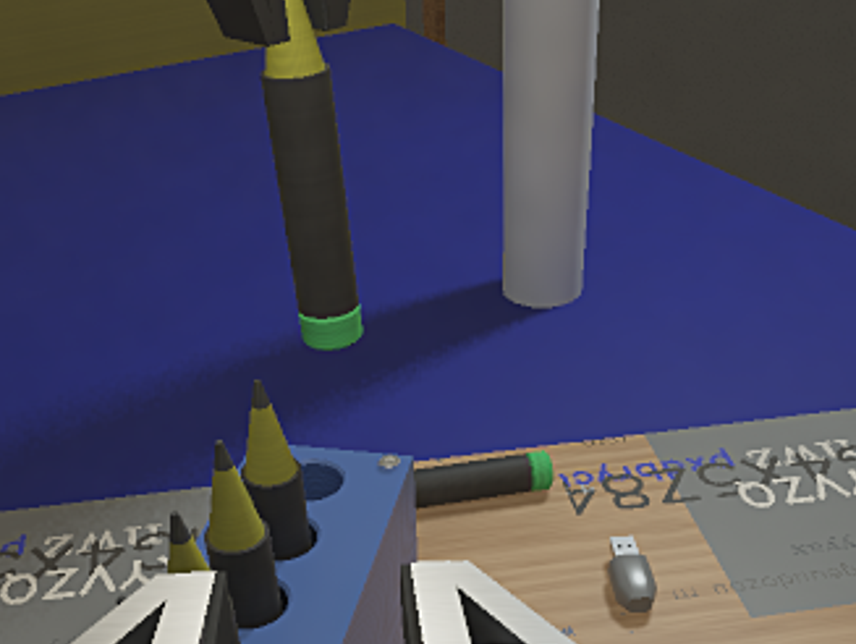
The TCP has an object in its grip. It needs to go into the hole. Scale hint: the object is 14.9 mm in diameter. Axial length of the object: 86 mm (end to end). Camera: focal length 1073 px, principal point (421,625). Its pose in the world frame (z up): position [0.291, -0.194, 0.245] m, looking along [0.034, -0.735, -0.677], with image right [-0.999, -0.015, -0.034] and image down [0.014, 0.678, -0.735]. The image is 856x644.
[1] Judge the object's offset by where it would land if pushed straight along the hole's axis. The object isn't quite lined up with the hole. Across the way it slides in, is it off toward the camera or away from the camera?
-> toward
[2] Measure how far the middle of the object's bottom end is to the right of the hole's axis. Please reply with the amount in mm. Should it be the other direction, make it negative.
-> 10
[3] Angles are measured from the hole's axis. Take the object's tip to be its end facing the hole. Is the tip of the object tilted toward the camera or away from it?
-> toward
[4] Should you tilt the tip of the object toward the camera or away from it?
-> away
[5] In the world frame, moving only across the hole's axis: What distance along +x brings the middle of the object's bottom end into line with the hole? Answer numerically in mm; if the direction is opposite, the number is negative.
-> 11
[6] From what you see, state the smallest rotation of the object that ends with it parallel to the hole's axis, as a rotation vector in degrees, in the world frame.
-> [-2, -3, 0]
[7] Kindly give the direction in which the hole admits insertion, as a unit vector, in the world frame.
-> [0.00, 0.00, -1.00]
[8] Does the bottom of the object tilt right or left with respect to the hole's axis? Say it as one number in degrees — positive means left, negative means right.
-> -2
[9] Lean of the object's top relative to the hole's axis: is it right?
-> No
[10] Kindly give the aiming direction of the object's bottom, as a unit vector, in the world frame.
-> [-0.05, 0.04, -1.00]
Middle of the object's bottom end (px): (333,338)
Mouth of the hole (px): (309,479)
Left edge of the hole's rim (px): (275,483)
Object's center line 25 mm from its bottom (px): (318,238)
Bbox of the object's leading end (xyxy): [307, 326, 358, 350]
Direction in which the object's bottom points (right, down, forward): [0.08, 0.76, 0.65]
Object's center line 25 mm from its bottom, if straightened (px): (323,239)
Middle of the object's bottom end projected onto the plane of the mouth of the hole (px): (346,480)
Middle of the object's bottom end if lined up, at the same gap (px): (291,338)
